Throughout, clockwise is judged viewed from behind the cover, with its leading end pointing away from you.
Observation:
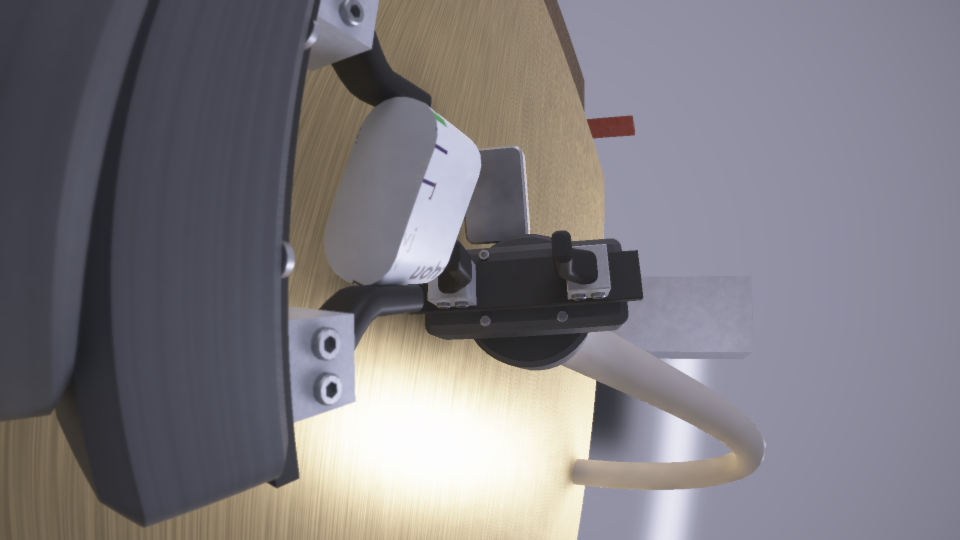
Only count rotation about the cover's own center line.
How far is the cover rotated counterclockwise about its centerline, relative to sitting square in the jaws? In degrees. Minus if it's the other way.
-19.5

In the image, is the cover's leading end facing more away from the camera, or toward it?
away
